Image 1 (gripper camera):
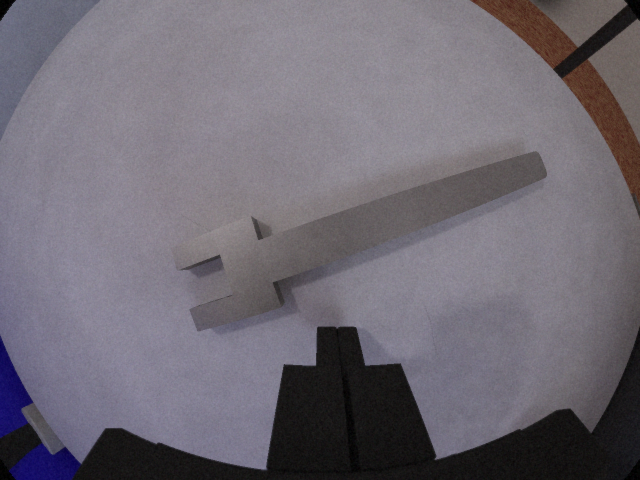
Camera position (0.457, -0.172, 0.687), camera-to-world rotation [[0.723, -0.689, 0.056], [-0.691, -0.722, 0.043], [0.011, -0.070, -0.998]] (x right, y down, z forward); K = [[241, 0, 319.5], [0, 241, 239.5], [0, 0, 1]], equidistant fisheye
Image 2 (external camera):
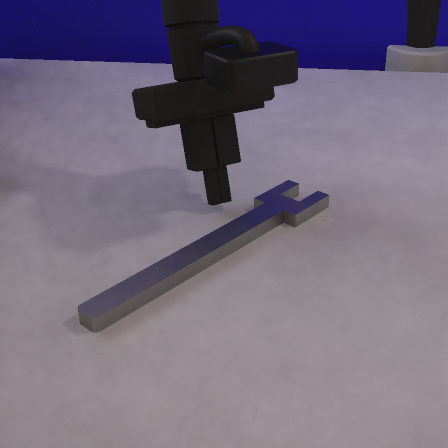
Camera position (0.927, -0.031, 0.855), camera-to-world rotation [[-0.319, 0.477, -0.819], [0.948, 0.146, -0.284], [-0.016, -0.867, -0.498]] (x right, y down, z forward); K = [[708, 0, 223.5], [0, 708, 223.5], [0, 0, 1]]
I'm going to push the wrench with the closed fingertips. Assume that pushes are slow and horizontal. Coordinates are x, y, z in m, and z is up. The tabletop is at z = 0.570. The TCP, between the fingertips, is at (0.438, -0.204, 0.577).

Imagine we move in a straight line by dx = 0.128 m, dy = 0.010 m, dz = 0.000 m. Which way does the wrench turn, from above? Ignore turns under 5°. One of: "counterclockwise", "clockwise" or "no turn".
counterclockwise

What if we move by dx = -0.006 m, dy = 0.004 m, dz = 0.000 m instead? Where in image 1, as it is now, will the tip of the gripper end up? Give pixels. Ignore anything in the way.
(321, 337)

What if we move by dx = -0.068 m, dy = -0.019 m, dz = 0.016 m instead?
(263, 448)

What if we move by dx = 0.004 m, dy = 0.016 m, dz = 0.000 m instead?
(318, 304)

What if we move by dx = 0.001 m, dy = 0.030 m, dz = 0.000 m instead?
(292, 288)

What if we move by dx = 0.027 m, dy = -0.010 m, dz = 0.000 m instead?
(391, 309)

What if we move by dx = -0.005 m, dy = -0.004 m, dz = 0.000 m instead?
(333, 346)
